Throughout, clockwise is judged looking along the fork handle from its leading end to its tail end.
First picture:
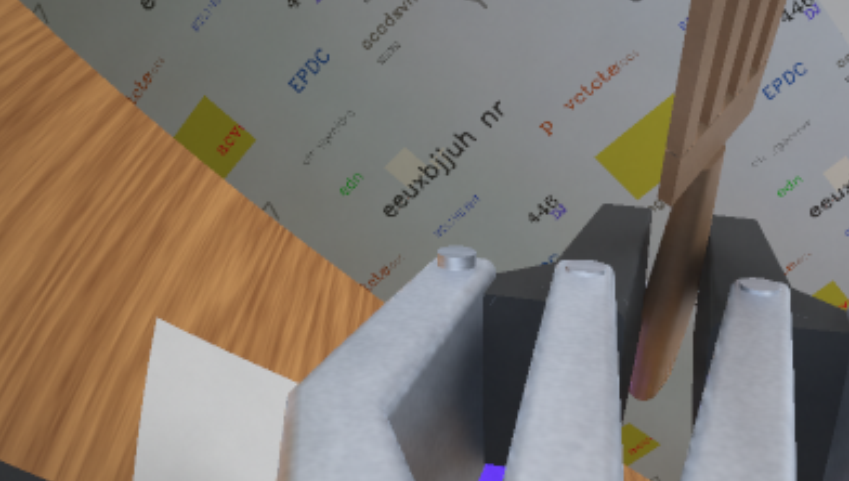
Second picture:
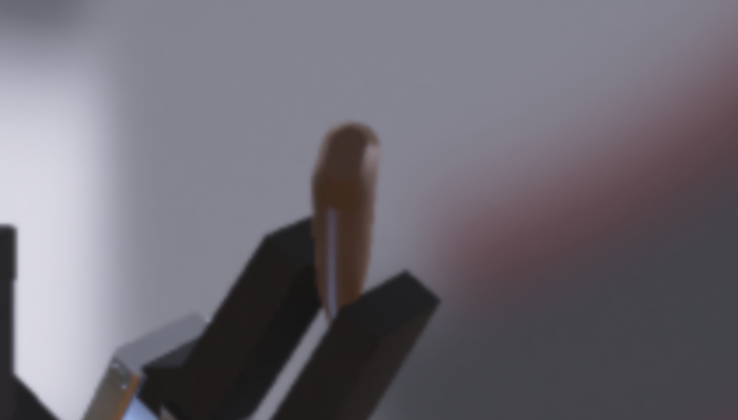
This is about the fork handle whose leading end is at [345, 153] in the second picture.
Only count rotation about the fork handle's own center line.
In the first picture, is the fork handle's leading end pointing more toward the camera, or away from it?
Away

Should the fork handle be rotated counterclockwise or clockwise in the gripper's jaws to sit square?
Clockwise

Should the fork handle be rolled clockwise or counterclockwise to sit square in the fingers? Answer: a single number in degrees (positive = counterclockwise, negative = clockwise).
-29
